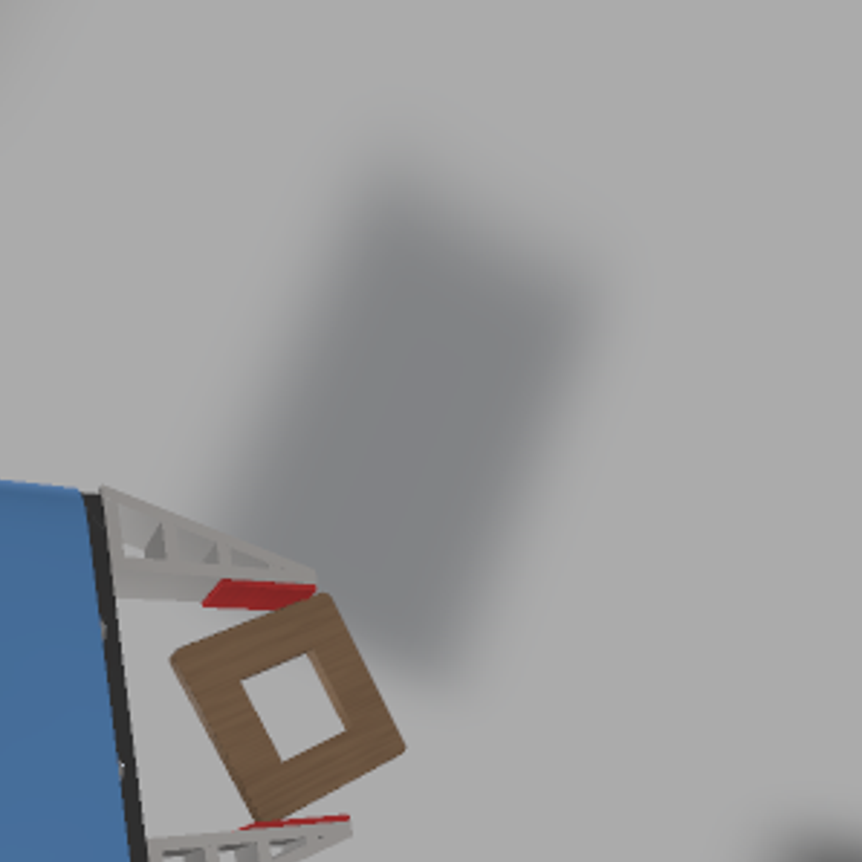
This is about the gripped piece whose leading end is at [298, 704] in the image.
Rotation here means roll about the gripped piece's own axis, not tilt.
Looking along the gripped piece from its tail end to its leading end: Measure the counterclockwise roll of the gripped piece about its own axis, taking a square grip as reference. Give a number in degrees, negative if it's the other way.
-22
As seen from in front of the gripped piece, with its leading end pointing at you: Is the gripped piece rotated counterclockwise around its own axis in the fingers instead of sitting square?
Yes
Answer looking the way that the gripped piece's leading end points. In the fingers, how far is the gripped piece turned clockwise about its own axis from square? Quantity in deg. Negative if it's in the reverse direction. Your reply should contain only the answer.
+22
